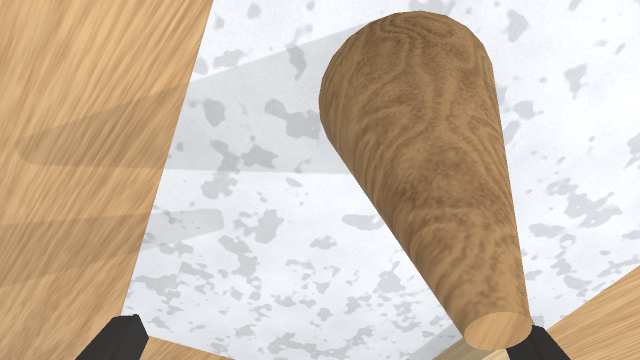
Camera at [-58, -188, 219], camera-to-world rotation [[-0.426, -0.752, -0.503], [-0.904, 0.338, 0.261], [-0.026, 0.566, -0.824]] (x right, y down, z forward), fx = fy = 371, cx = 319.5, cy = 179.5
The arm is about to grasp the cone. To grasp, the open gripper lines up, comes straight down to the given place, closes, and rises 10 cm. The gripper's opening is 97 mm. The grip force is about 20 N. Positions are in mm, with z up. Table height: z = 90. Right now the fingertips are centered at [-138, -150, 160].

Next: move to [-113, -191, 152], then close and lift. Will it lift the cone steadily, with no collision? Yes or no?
Yes

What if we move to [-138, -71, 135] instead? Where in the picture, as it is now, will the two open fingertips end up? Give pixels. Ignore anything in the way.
[8, 316] and [262, 322]

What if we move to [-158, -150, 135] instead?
[211, 294] and [491, 300]
